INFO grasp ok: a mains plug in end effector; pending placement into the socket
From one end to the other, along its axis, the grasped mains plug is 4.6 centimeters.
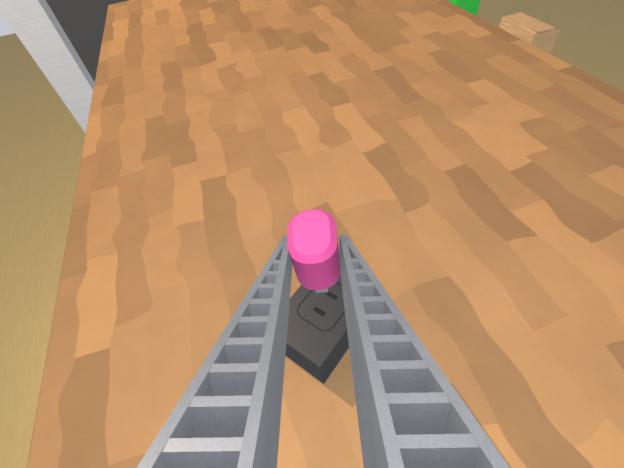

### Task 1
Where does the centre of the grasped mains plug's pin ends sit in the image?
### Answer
[321, 280]
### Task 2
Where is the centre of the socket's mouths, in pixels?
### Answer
[325, 303]
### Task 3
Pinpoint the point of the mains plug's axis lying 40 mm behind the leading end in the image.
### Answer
[312, 239]
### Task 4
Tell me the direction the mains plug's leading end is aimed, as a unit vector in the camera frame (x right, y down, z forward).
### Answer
[0.12, 0.55, 0.82]
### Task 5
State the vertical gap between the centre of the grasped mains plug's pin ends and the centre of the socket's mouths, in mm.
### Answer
27.6 mm
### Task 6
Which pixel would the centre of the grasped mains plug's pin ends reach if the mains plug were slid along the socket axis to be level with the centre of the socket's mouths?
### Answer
[325, 305]
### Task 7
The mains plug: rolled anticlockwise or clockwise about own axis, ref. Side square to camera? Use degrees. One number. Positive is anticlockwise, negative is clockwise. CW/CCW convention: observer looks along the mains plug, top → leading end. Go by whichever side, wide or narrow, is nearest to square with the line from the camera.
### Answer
-9
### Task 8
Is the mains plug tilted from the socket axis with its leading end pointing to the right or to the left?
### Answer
Right
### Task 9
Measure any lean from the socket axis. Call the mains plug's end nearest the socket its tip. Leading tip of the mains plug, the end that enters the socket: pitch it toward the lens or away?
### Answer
Toward the lens
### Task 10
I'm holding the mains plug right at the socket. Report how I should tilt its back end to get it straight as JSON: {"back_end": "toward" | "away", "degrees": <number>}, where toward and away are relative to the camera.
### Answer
{"back_end": "away", "degrees": 5}
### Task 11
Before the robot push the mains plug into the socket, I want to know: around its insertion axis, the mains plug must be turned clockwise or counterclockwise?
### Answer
Clockwise
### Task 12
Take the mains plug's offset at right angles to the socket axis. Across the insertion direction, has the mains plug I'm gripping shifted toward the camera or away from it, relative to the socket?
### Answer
It has shifted toward the camera.
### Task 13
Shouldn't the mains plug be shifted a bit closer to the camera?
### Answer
No
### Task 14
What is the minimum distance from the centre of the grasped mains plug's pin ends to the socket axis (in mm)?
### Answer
1.4 mm
